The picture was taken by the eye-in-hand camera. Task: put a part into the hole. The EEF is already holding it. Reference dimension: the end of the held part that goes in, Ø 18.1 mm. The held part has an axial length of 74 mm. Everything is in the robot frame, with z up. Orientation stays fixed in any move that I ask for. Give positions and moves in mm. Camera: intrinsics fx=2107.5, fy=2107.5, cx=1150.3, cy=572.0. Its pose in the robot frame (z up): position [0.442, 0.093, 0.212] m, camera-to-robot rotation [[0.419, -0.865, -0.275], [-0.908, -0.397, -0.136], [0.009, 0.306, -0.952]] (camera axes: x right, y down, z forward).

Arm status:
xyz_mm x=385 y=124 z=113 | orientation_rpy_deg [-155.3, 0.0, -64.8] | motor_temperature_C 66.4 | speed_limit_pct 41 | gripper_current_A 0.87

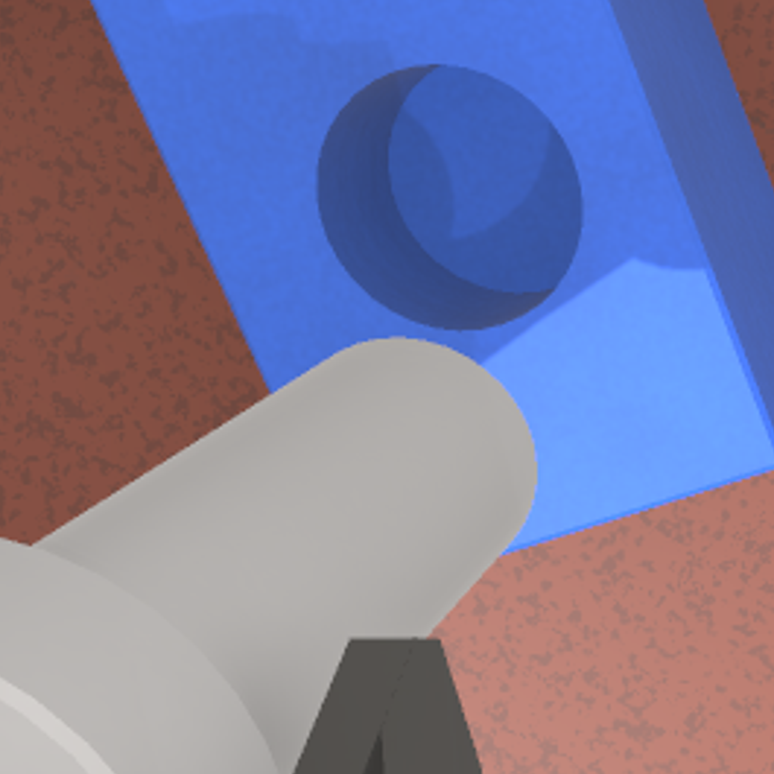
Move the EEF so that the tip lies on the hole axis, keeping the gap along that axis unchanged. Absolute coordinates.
x=397 y=134 z=113
